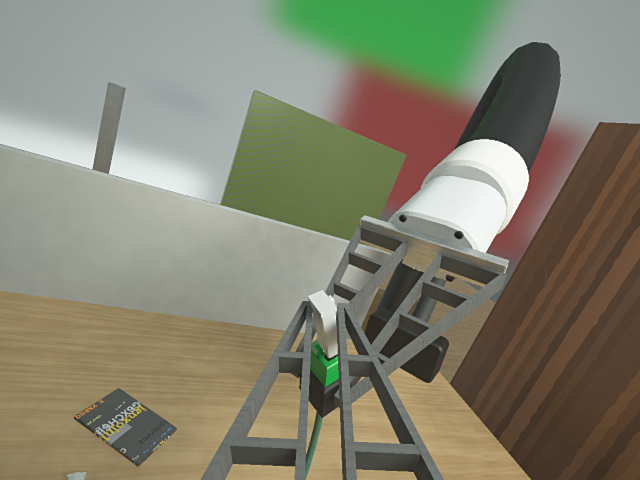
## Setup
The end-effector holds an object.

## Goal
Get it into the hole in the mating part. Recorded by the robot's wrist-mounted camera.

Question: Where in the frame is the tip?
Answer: x=329, y=347
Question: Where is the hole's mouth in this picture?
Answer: x=326, y=350
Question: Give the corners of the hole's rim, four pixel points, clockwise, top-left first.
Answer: x=313, y=346, x=325, y=339, x=339, y=355, x=328, y=361
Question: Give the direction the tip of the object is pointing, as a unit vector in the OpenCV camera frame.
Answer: [0.13, 0.84, 0.52]
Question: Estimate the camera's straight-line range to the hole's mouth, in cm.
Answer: 13.7 cm
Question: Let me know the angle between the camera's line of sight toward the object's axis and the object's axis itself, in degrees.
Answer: 40
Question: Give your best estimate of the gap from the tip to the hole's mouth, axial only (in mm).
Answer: 3
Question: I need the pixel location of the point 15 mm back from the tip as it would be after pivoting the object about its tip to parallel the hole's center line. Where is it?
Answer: x=332, y=319
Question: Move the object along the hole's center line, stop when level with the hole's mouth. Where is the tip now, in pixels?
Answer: x=329, y=352
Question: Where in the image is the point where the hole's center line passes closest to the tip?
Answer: x=326, y=345
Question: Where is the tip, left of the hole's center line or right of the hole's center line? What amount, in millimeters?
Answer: 1 mm right
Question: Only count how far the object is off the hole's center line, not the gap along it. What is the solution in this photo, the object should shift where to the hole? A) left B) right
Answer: A
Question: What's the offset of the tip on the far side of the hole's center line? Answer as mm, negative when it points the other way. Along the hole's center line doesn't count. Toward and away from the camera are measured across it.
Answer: -1
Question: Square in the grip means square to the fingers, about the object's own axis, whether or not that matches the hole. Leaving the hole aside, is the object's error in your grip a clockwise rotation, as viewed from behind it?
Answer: No
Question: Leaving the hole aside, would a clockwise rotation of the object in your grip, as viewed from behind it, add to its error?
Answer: No
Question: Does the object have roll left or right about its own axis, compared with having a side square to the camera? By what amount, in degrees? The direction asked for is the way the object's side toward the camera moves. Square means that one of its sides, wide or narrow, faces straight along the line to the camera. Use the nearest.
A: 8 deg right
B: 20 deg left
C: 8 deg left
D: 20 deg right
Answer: D
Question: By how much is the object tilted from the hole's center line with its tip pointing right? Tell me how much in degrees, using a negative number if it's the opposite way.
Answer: 10
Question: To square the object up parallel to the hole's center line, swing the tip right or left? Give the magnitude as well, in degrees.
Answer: 10 deg left
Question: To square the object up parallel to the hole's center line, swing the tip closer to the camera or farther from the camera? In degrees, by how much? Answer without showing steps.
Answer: 3 deg closer
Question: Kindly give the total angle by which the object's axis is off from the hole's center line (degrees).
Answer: 11
